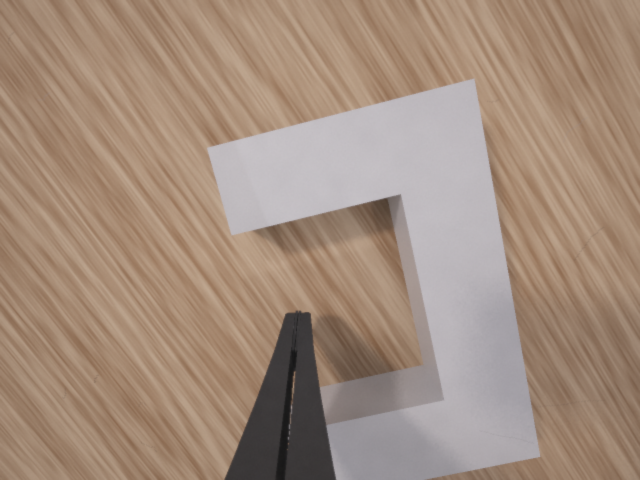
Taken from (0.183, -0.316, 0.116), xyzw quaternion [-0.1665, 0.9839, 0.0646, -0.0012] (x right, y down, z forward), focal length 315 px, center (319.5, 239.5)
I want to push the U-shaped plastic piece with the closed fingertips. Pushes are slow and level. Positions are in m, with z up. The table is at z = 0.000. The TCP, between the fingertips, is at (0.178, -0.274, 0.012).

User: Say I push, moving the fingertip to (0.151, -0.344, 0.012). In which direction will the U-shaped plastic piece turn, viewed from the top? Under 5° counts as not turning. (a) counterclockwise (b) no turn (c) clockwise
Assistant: c
